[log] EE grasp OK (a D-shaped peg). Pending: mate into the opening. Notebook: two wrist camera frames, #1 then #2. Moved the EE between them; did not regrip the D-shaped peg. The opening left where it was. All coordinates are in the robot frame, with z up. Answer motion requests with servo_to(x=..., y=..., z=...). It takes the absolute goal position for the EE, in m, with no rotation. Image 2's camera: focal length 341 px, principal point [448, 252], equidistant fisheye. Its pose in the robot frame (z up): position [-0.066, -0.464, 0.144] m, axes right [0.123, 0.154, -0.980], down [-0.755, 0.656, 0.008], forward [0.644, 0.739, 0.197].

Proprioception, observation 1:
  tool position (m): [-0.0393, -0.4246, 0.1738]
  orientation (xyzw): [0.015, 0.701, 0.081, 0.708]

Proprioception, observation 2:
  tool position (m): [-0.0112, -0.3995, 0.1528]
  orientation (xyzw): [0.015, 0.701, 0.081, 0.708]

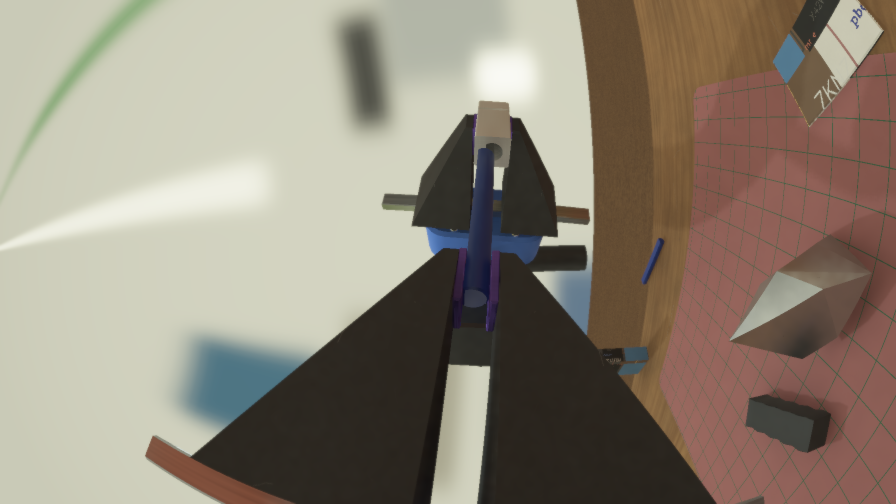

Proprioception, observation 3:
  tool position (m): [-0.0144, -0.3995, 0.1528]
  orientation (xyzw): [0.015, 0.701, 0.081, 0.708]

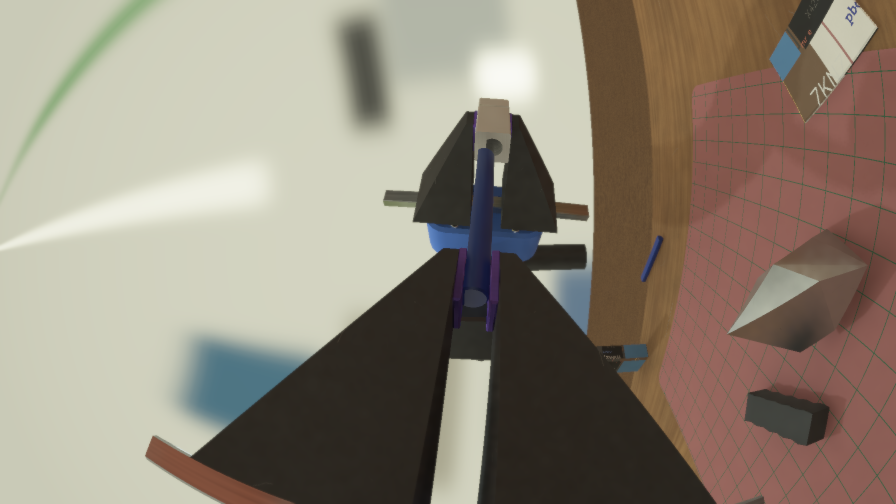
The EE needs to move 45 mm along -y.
servo_to(x=-0.0144, y=-0.4445, z=0.1528)

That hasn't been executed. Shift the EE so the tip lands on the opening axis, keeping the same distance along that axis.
servo_to(x=-0.0144, y=-0.3993, z=0.1500)
